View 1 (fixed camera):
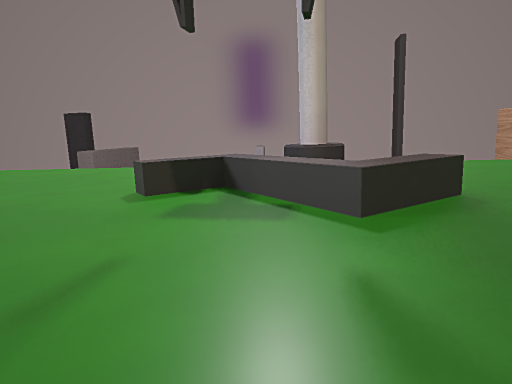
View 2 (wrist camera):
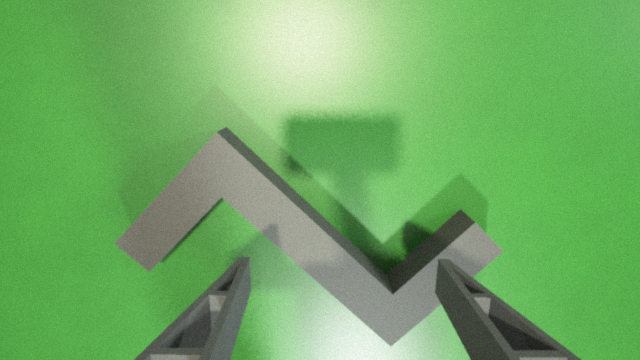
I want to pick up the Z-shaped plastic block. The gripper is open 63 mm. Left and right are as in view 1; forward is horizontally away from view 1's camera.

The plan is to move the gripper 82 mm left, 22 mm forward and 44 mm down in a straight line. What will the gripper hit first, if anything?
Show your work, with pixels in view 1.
Path of the gripper's tip: (244, 23) to (117, 113)
Height above the table: 97 mm to 54 mm
Nothing is in the way.
Answer: Nothing
